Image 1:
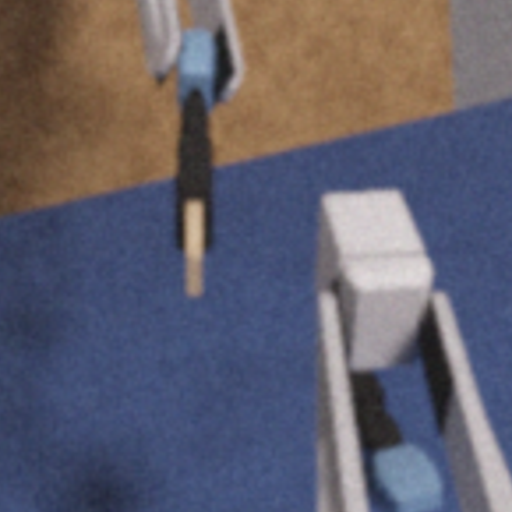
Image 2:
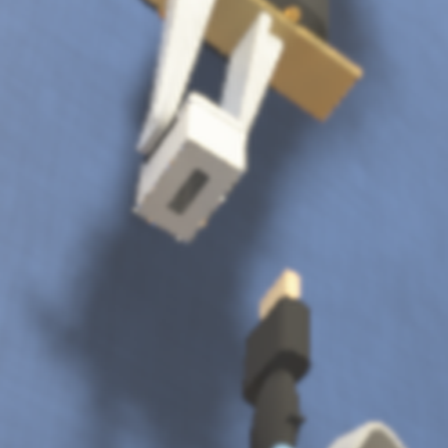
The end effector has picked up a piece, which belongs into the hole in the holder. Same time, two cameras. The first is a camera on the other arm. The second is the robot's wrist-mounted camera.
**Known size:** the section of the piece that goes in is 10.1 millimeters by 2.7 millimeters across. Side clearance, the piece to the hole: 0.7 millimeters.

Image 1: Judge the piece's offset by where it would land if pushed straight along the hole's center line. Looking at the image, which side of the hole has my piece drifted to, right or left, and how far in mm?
Left, 30.7 mm
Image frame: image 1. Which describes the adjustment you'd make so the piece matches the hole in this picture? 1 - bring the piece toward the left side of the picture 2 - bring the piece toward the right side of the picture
2
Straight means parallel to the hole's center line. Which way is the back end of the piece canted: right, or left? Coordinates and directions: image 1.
It's canted right.
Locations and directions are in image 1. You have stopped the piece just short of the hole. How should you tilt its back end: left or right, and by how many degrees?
Left, 5°
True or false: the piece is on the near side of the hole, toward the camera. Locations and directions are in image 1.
False
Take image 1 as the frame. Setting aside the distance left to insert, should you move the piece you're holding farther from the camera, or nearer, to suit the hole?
Nearer
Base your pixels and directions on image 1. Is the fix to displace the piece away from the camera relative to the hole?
No
